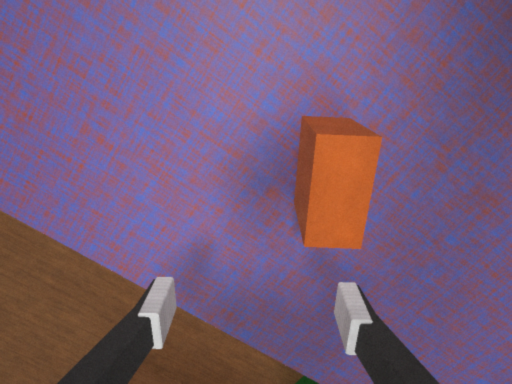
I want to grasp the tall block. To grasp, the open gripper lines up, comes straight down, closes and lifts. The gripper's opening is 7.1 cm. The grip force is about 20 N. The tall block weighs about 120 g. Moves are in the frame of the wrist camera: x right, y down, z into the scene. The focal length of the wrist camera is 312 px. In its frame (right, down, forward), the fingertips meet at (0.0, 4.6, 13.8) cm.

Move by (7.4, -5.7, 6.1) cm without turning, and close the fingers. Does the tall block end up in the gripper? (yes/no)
no

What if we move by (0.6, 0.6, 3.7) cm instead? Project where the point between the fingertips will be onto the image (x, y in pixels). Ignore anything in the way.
(265, 284)

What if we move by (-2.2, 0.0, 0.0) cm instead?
(206, 295)
